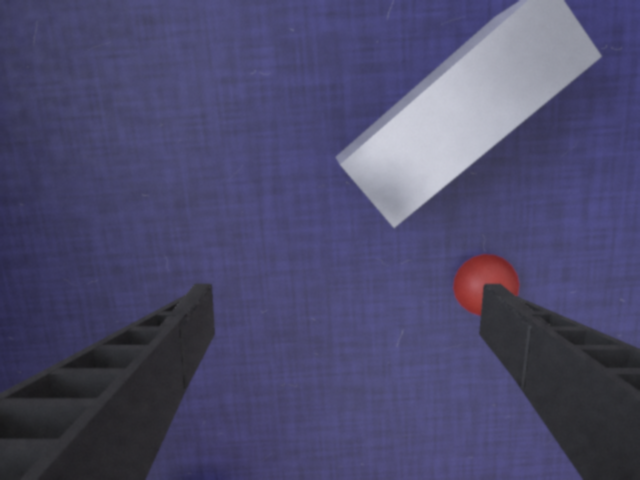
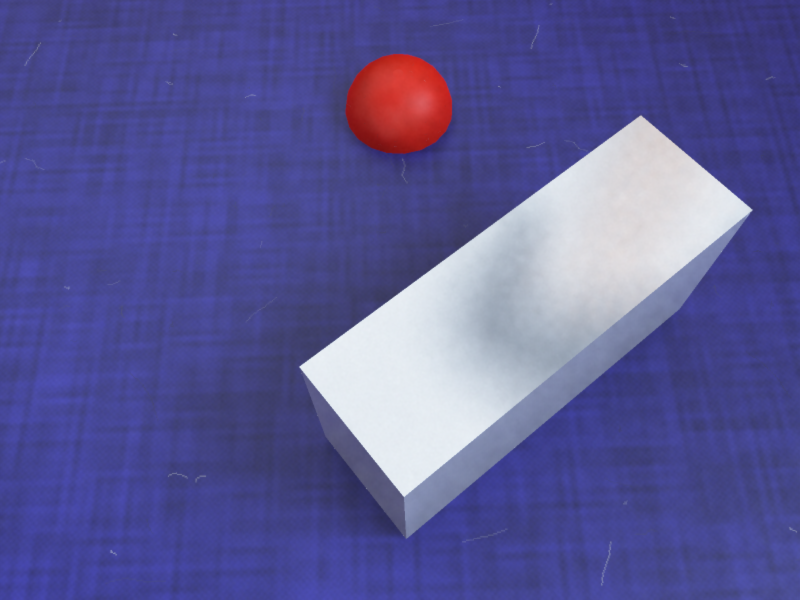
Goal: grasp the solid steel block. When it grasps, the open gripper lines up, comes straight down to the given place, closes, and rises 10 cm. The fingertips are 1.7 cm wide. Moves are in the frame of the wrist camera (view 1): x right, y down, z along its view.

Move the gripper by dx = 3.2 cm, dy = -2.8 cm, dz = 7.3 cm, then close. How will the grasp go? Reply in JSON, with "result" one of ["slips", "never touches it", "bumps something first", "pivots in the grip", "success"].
{"result": "never touches it"}
